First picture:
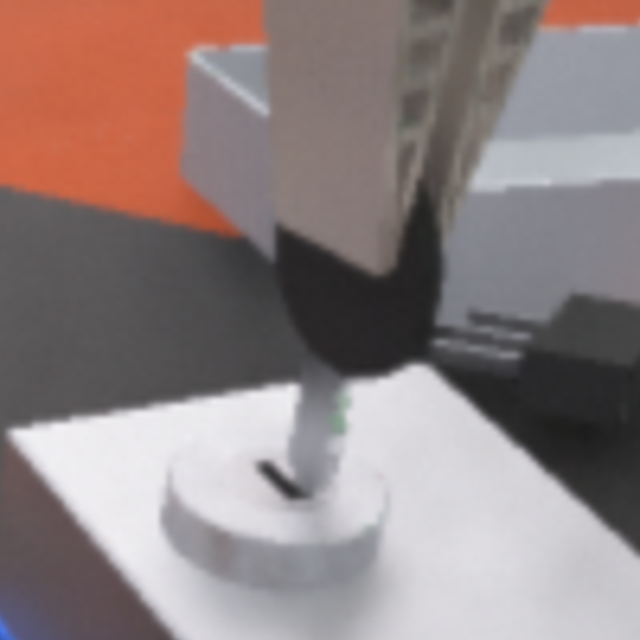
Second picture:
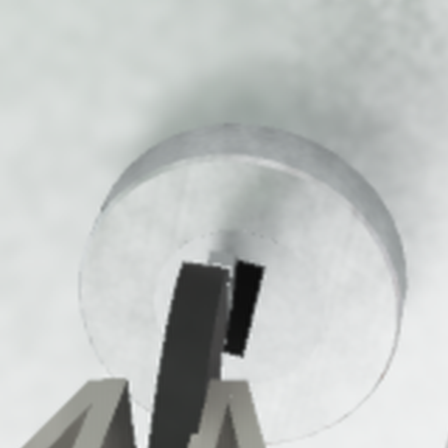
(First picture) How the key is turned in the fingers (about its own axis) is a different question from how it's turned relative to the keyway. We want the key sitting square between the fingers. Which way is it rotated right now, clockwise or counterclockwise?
Right now it's rotated clockwise, by 10°.

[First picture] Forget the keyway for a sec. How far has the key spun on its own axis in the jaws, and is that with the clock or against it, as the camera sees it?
10 degrees with the clock

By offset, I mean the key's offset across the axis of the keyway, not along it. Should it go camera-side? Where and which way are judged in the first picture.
No.

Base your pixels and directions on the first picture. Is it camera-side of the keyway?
Yes.

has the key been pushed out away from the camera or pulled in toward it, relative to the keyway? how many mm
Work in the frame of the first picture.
pulled in toward the camera, 1.7 mm

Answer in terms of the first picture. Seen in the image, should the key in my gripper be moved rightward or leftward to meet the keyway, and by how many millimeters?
Leftward, 3.8 mm

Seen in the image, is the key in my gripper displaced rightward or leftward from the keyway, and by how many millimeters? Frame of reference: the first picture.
Rightward, 3.8 mm

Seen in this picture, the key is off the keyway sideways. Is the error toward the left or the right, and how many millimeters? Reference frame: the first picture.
Toward the right, 3.8 mm

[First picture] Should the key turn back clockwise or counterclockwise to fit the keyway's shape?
clockwise

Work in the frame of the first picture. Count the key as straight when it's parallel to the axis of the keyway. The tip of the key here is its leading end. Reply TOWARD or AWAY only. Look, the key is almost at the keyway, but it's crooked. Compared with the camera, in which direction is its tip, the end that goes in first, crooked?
AWAY

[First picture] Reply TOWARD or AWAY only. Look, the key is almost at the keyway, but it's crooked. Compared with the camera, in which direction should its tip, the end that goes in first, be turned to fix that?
TOWARD
